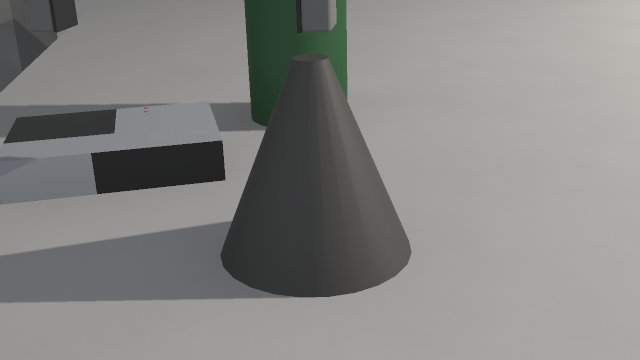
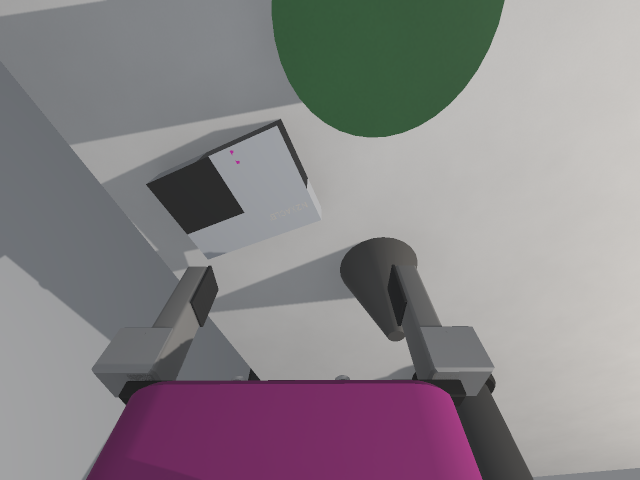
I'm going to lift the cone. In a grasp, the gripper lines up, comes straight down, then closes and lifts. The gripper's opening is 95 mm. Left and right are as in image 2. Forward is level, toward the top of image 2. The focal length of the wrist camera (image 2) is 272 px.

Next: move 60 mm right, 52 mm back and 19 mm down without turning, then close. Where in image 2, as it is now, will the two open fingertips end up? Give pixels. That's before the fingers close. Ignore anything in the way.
(324, 313) and (457, 312)

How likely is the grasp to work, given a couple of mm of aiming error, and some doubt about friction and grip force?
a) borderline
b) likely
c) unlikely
b

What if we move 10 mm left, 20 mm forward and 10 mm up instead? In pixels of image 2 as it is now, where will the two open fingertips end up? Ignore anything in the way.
(178, 260) and (378, 259)

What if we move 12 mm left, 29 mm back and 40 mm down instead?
(225, 269) and (355, 268)

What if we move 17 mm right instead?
(245, 277) and (419, 276)

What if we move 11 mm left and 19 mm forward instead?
(185, 249) and (373, 248)

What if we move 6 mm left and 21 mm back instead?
(212, 303) and (373, 303)

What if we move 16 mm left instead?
(186, 277) and (360, 276)

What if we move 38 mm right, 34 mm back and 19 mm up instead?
(285, 346) and (455, 345)
